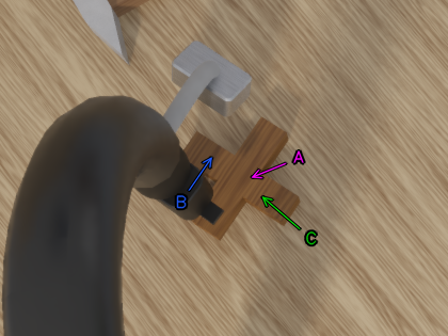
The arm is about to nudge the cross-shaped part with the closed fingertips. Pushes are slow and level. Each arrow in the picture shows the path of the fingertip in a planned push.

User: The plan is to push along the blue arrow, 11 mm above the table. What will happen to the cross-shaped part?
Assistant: It slides, and turns clockwise by about 20° (seen from above).
